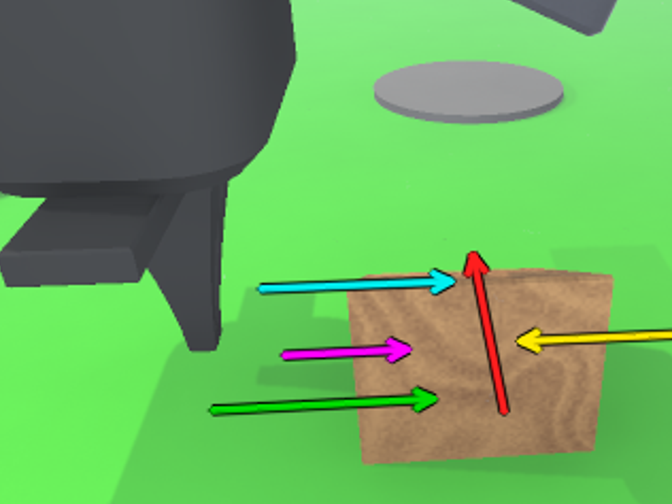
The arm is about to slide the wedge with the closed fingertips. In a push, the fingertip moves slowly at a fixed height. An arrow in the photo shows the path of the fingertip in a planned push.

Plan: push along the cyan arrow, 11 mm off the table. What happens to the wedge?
It slides, and turns clockwise by about 25° (seen from above).
